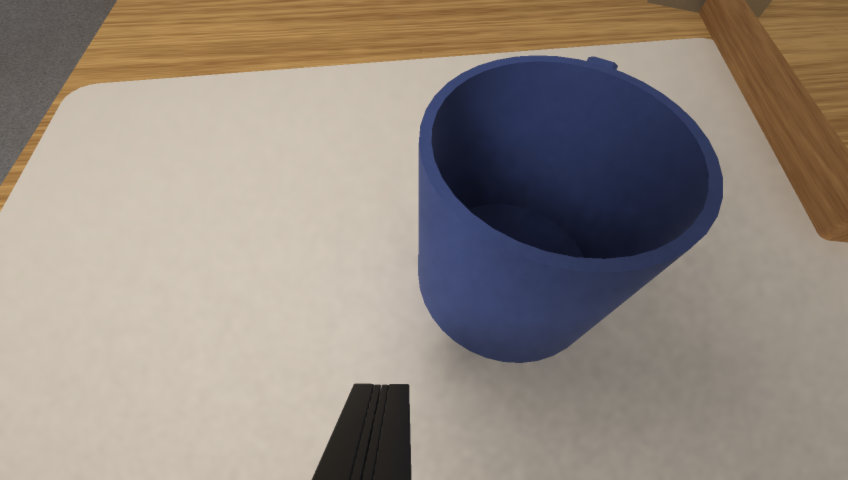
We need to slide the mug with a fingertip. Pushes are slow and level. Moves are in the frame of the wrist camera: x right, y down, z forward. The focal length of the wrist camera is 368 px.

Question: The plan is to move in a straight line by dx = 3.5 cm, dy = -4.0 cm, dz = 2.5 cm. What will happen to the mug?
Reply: It slides along with almost no turn.

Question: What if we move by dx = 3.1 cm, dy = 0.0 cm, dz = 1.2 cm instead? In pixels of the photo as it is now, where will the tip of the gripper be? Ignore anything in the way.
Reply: (489, 395)

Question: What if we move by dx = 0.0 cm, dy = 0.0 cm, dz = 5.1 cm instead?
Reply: (395, 354)

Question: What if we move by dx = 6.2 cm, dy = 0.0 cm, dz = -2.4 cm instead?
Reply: (668, 469)

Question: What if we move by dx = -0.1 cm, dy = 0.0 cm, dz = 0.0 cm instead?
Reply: (379, 413)

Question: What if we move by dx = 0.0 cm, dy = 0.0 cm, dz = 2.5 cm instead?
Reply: (389, 378)
